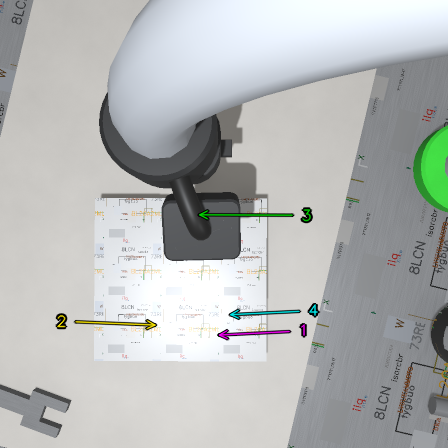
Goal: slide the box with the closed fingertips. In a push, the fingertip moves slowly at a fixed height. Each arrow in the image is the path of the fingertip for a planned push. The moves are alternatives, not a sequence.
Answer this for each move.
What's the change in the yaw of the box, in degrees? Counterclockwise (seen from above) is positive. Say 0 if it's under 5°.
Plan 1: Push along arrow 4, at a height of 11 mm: -11
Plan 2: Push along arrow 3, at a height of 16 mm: 25
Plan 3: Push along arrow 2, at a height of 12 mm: 20
